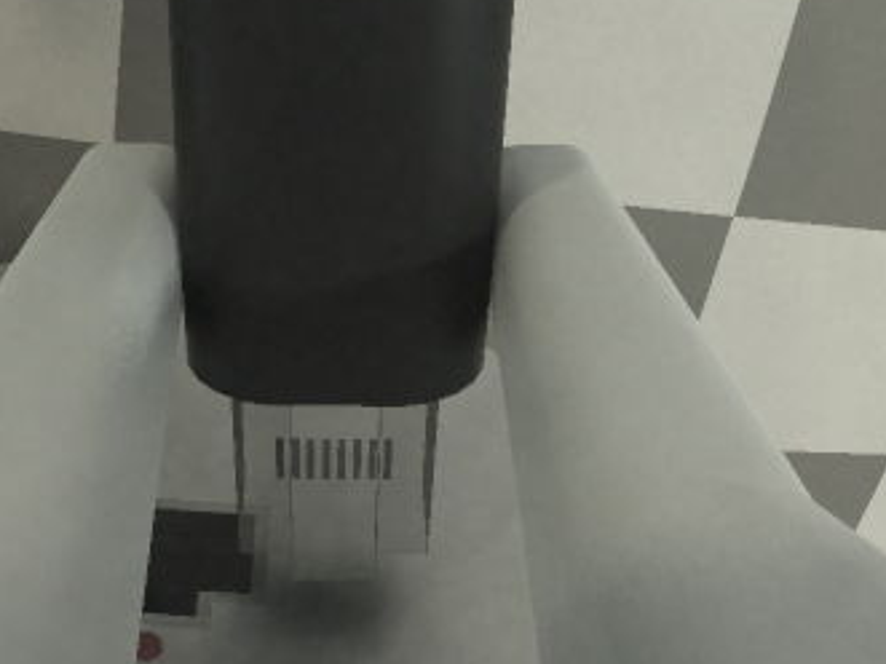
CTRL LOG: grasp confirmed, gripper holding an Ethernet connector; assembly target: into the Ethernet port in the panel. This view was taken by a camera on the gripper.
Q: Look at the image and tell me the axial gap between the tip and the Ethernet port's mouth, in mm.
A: 3 mm
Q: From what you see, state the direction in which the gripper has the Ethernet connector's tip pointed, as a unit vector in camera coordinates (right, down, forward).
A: [-0.03, 0.90, 0.43]
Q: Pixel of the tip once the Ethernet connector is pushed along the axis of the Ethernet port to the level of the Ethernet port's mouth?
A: (330, 554)
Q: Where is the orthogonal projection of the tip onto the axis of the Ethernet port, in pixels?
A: (158, 512)
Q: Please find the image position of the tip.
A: (333, 519)
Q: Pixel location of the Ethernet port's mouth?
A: (159, 547)
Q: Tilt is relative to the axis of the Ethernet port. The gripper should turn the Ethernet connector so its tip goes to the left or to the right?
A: So the tip goes to the left.
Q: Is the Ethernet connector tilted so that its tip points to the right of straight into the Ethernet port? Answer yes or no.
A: yes
